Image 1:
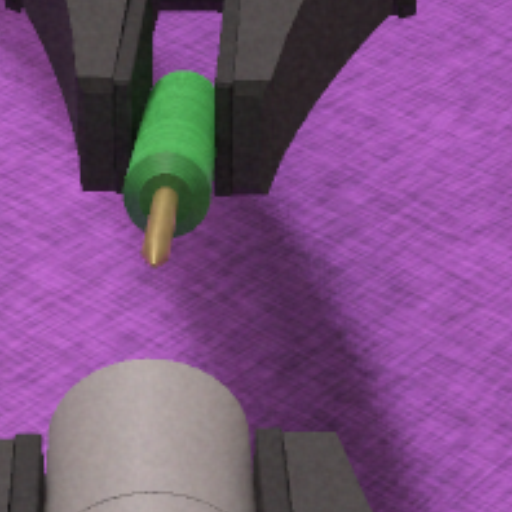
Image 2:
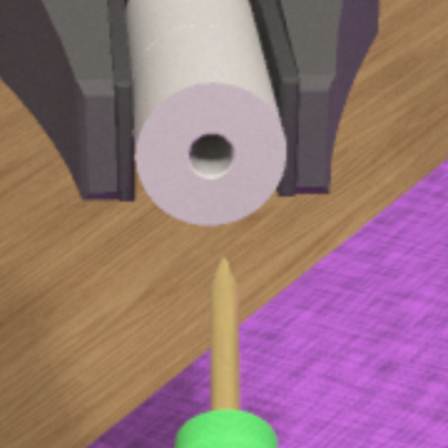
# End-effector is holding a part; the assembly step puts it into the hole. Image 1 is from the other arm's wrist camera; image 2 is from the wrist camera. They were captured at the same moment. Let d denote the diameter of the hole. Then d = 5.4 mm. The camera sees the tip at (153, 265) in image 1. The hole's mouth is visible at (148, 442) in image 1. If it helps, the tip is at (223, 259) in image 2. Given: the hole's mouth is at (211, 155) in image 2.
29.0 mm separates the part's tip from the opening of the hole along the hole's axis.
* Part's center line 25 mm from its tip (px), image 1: (165, 201)
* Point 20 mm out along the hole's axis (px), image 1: (145, 322)
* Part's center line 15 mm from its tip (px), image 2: (225, 356)
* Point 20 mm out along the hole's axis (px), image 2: (224, 230)
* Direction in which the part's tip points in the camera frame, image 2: [-0.01, -0.80, 0.60]
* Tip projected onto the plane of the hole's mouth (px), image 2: (204, 148)
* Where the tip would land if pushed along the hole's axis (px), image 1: (158, 433)
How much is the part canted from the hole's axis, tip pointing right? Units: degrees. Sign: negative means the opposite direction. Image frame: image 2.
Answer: 6
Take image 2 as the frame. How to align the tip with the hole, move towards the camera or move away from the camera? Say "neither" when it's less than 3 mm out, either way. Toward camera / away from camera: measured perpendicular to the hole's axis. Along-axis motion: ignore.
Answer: neither
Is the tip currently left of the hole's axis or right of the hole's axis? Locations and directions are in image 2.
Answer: Left
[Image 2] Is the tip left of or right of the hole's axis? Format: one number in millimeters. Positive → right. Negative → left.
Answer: -1
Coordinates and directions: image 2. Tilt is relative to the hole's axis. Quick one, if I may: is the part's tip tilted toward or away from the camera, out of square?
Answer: Toward
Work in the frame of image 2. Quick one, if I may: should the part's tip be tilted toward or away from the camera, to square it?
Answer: Away
